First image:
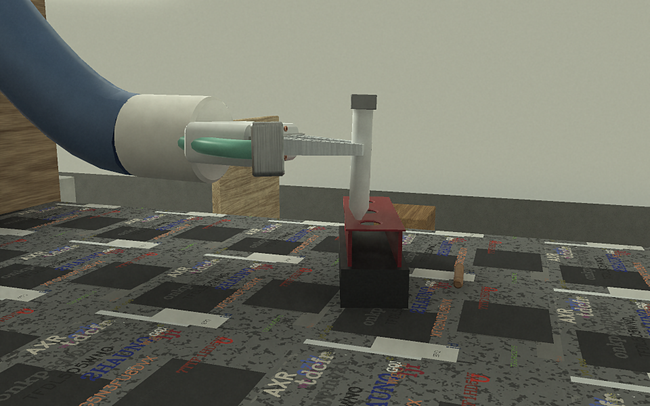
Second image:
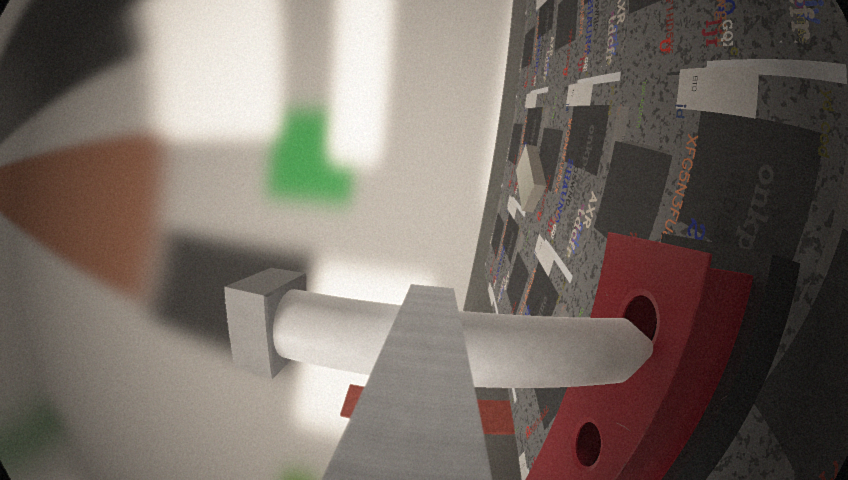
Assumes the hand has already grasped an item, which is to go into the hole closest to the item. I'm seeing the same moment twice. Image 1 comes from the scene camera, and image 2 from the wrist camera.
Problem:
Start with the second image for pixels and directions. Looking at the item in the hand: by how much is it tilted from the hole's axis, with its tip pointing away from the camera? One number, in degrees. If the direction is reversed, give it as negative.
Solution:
-2

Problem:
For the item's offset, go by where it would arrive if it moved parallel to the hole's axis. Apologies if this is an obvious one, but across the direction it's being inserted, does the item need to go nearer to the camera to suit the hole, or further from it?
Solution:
further

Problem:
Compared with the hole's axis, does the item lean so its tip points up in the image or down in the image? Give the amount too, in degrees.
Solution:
1° up
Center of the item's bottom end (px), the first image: (358, 219)
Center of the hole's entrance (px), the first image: (370, 222)
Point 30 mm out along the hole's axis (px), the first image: (371, 185)
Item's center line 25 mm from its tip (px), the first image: (359, 188)
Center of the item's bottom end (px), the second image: (647, 348)
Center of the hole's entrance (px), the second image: (636, 323)
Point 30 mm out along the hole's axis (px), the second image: (543, 320)
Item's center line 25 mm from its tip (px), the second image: (564, 352)
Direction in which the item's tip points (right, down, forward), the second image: [0.99, 0.10, -0.05]
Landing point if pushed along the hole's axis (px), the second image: (651, 348)
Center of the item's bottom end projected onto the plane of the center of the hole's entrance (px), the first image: (358, 221)

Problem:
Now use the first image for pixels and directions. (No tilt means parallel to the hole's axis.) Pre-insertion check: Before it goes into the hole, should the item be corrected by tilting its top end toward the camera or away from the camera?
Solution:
Its top end should be tilted 2° toward the camera.
